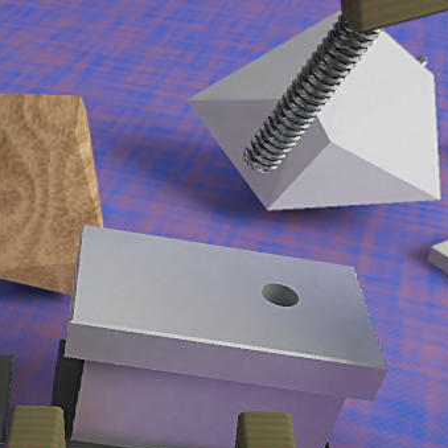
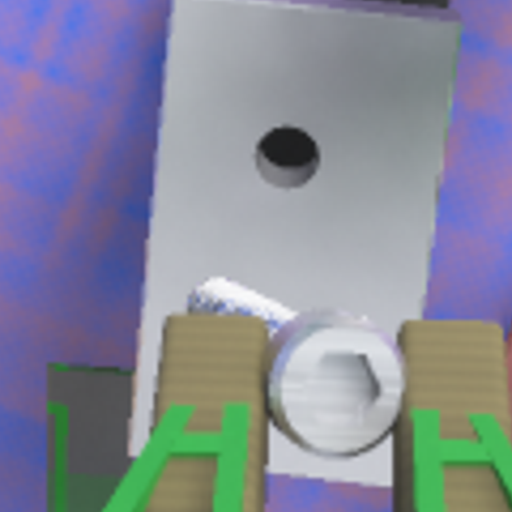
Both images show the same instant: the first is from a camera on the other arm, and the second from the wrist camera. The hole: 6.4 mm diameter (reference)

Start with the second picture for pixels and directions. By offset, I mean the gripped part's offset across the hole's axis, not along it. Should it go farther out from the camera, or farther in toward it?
Farther in toward the camera, 9.0 mm.
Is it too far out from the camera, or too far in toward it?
Too far out from the camera, 9.0 mm.
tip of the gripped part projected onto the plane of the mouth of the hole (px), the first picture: (226, 271)
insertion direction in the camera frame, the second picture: [0.05, -0.25, 0.97]
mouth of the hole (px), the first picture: (279, 294)
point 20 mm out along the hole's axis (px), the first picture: (315, 189)
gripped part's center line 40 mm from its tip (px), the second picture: (332, 382)
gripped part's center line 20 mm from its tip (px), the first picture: (332, 61)
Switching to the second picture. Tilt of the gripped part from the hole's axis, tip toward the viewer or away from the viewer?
away
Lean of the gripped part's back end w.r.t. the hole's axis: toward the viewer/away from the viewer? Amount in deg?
toward, 16 deg
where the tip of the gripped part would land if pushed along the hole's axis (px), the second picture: (232, 236)
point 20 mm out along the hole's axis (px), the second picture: (279, 219)
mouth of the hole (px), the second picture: (287, 157)
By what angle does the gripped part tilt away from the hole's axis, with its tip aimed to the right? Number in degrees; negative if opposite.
-13
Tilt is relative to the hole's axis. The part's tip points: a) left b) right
a
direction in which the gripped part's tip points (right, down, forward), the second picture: [-0.21, -0.02, 0.98]
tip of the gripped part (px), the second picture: (217, 310)
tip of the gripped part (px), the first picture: (258, 161)
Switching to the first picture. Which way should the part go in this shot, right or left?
It should go right.
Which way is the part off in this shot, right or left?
It's off to the left.
